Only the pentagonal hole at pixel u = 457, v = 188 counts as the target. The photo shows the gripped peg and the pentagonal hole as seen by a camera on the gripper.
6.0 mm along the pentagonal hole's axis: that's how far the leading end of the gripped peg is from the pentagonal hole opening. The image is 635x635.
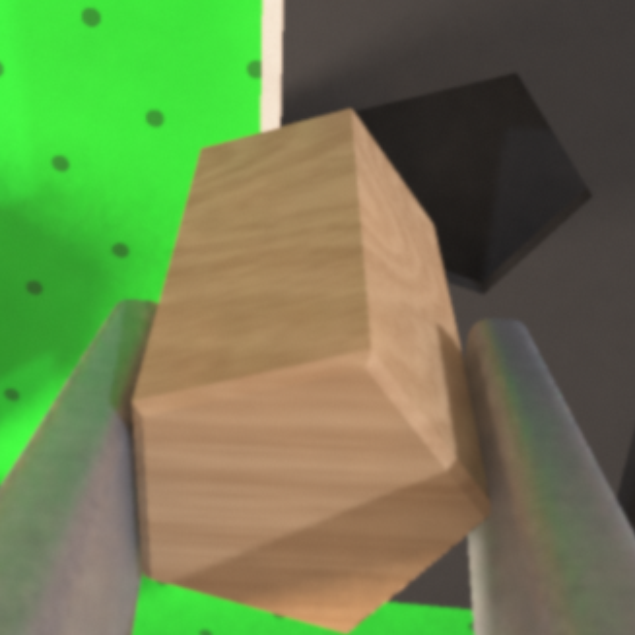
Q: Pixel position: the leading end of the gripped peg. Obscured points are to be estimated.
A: (304, 216)

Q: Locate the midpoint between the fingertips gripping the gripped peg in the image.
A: (316, 349)

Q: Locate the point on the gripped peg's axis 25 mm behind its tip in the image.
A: (302, 301)

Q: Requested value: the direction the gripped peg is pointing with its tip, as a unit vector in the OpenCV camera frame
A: [0.05, -0.45, 0.89]

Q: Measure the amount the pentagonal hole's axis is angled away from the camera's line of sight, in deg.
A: 29

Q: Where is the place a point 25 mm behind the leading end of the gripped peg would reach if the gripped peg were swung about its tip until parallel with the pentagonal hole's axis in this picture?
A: (293, 305)

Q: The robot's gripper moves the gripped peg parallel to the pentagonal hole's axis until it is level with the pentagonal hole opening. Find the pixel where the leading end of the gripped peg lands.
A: (307, 199)

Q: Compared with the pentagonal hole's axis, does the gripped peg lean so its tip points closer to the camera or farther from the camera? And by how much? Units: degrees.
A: 2° farther

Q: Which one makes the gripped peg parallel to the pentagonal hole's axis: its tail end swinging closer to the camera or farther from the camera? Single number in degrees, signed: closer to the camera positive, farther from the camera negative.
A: -2

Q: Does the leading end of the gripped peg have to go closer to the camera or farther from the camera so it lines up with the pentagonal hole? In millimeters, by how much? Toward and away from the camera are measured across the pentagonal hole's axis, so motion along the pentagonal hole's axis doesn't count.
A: 1.8 mm closer

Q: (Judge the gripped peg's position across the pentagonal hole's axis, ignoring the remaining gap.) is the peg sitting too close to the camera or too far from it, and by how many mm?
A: too far from the camera, 1.8 mm

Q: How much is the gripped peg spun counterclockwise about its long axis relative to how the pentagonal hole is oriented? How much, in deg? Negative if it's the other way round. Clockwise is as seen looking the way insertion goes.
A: 0
